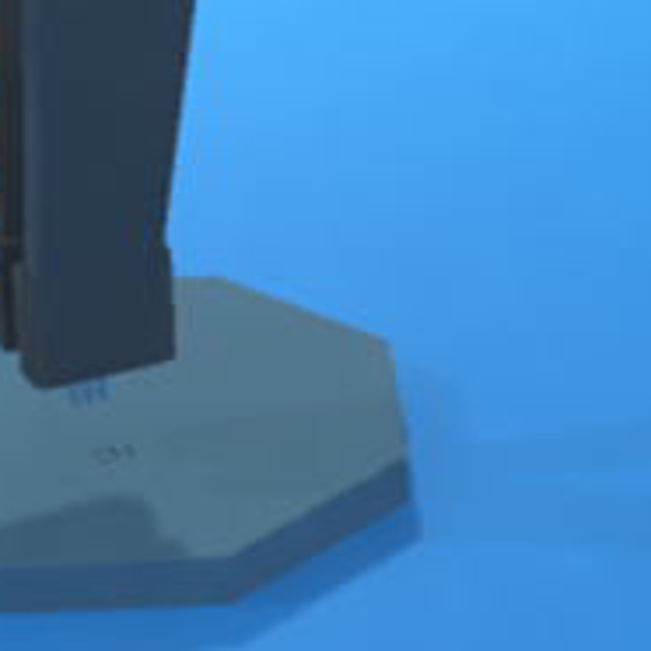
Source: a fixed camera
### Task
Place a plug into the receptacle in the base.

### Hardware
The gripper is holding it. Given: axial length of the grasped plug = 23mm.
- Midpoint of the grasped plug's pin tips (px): (88, 401)
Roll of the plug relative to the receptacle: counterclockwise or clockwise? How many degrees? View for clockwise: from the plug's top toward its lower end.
Hard to tell from this view: probably between 34° clockwise and 14° counterclockwise. A closer look or another angle would help.
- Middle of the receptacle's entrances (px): (113, 452)
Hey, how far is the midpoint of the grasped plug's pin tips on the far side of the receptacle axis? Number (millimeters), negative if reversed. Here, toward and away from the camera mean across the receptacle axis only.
-1
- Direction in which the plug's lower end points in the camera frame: [0.08, 0.84, 0.53]
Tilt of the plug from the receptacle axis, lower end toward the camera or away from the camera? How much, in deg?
Unclear from this view: somewhere between 18° toward and 9° away. A closer look or another angle would help.
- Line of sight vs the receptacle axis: 61°
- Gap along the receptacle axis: 11 mm
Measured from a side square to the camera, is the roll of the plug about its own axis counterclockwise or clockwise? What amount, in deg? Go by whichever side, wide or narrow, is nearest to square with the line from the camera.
Unclear from this view: probably between 5° counterclockwise and 53° counterclockwise. A closer look or another angle would help.
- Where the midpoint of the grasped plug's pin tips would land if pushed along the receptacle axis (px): (92, 457)
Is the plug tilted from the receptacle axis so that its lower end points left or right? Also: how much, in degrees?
Unclear from this view: probably between 21° left and 7° right. I'd look again from closer, or from another side.
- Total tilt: 4°
